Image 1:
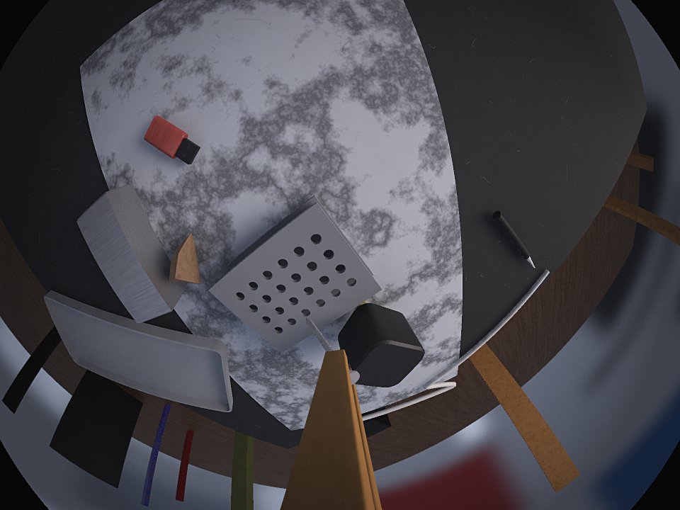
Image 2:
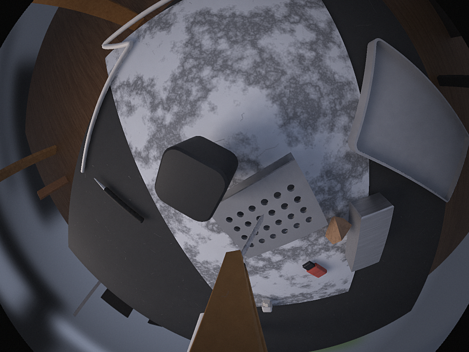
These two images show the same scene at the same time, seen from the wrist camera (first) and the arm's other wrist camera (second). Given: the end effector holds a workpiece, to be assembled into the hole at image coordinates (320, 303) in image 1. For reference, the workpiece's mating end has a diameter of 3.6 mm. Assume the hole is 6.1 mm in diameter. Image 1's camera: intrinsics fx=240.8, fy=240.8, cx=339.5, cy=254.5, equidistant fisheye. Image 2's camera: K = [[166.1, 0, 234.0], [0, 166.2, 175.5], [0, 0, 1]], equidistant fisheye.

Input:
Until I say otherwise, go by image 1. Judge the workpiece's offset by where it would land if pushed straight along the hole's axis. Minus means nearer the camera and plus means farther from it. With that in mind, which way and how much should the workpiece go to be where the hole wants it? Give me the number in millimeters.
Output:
-2 mm
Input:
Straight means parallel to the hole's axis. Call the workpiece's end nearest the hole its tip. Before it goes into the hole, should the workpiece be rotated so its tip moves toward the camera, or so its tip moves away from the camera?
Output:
It should be rotated so its tip moves toward the camera.
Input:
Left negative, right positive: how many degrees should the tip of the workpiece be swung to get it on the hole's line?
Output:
17.4°
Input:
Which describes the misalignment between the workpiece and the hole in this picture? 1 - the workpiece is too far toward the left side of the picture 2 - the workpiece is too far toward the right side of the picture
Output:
1
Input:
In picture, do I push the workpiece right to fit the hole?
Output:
Yes
